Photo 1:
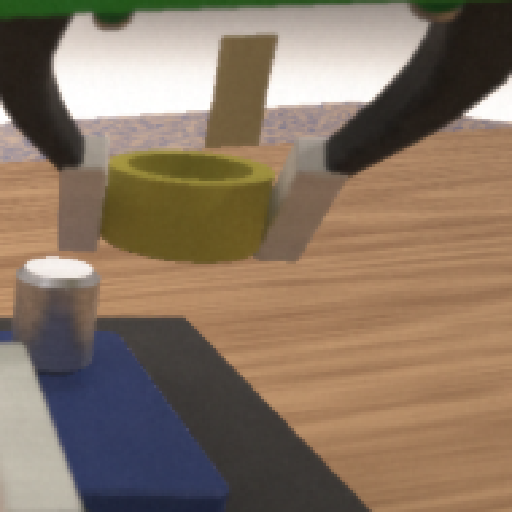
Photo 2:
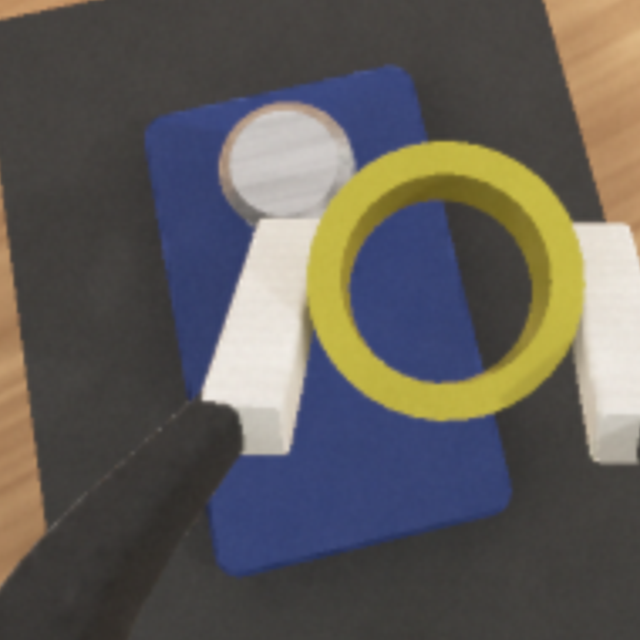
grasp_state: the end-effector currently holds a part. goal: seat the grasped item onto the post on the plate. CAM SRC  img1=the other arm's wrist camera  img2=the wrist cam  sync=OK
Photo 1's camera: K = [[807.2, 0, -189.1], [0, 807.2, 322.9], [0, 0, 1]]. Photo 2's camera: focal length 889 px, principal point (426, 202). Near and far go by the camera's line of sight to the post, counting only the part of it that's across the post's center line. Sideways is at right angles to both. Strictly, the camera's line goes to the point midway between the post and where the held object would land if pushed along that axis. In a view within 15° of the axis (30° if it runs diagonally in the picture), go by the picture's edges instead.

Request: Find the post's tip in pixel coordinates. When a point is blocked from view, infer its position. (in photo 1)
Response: (58, 267)
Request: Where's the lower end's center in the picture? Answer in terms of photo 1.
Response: (176, 239)
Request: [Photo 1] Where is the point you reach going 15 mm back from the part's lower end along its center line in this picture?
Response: (189, 166)
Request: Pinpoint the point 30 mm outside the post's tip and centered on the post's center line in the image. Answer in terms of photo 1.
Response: (70, 141)
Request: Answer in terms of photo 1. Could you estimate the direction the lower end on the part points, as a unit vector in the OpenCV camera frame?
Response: [0.01, 0.91, 0.41]
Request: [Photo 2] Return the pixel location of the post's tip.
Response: (283, 162)
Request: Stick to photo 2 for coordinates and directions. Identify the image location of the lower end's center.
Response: (440, 289)
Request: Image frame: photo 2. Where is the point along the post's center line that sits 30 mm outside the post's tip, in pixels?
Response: (241, 91)
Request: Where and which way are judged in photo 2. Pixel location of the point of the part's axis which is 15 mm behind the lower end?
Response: (446, 277)
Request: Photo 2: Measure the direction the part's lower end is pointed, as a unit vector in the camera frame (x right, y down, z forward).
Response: [-0.02, 0.19, 0.98]
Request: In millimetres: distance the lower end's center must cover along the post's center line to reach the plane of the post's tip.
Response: 14.1 mm
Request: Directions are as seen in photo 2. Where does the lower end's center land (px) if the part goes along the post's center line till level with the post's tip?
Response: (439, 302)
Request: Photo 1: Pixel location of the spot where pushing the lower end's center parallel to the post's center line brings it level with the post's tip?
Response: (166, 303)
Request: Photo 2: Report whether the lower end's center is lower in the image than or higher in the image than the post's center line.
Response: lower
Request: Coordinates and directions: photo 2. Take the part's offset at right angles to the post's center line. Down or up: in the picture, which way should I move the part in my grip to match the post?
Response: up
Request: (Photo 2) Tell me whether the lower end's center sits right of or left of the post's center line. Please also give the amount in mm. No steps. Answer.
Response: right, 22.4 mm
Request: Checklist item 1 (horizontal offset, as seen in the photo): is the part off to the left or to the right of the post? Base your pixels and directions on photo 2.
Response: Right
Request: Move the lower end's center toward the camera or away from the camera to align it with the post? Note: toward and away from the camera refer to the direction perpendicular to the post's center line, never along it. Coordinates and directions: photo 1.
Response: away
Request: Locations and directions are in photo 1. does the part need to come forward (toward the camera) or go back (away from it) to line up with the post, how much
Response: back, 18.9 mm
